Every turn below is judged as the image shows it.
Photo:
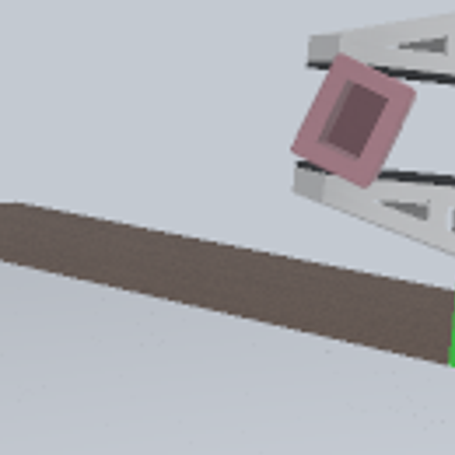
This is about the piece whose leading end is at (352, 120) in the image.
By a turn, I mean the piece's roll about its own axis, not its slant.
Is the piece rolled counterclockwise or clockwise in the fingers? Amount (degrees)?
20 deg clockwise
